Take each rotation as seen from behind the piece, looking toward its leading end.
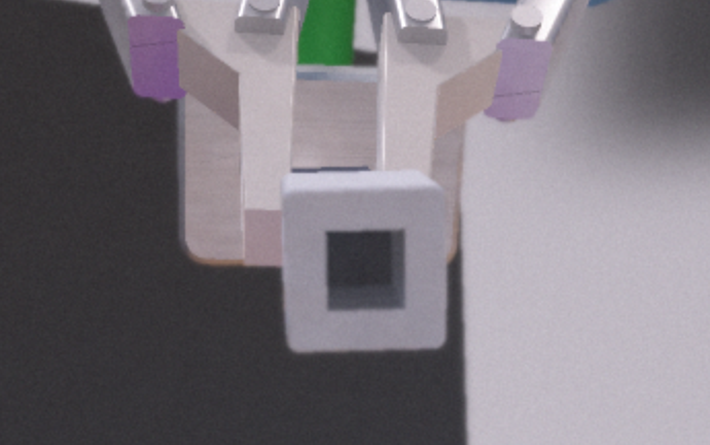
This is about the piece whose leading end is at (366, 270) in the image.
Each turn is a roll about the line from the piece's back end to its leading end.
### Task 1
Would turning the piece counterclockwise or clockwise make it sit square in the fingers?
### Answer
counterclockwise
